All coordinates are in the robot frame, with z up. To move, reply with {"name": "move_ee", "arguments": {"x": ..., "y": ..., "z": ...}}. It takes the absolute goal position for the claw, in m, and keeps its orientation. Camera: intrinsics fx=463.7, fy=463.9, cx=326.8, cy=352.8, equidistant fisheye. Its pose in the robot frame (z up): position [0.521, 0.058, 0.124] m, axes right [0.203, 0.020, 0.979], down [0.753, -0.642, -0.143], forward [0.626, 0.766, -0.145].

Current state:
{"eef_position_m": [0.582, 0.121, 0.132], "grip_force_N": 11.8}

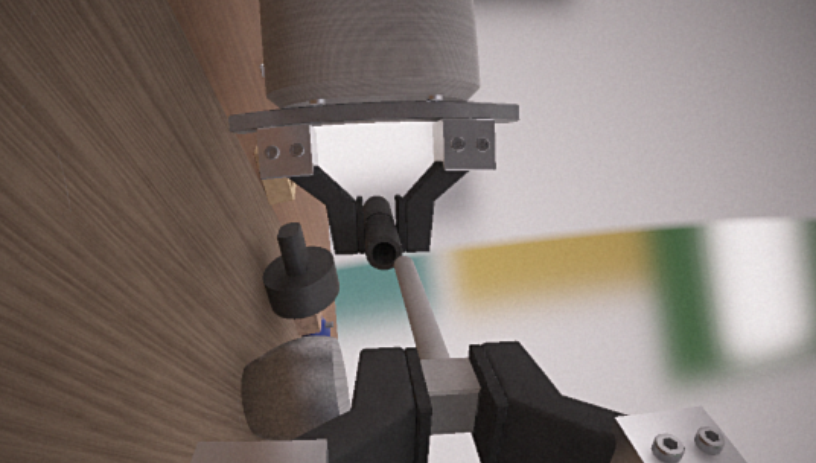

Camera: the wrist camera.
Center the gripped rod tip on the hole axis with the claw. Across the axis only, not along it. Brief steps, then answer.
Now at [0.582, 0.121, 0.132]
Move by [-0.004, 0.001, -0.005]
x: 0.582 - 0.004 = 0.578
y: 0.121 + 0.001 = 0.122
z: 0.132 - 0.005 = 0.127
Answer: {"name": "move_ee", "arguments": {"x": 0.578, "y": 0.122, "z": 0.127}}
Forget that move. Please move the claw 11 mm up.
{"name": "move_ee", "arguments": {"x": 0.582, "y": 0.121, "z": 0.143}}
